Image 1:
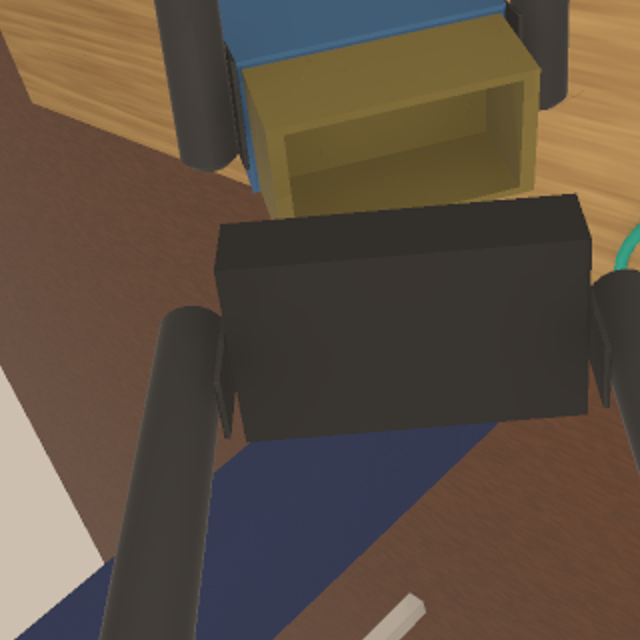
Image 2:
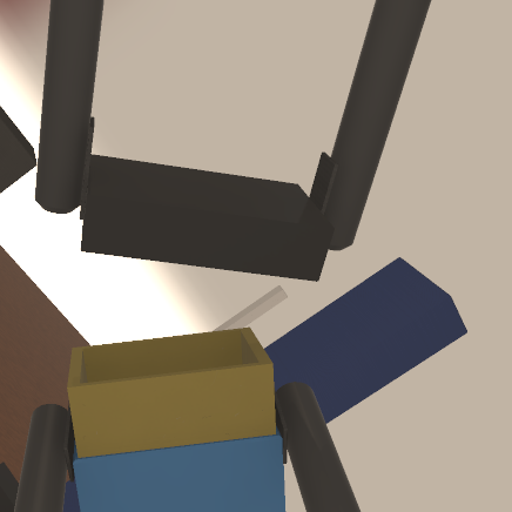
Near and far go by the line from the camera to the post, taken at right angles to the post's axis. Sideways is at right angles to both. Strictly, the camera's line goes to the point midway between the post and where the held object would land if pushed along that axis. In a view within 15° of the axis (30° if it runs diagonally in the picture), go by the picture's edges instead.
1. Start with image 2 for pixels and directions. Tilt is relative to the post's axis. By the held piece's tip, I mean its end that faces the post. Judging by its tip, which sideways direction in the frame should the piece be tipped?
Right
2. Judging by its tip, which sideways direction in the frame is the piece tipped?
Left
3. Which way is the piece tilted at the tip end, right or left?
Left
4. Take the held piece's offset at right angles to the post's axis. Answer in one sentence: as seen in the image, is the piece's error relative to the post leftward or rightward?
Its error is rightward.
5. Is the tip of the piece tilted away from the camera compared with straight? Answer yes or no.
yes
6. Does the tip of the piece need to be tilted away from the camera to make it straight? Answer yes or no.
no
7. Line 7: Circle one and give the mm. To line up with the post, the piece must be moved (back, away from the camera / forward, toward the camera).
Forward, toward the camera, 3.9 mm
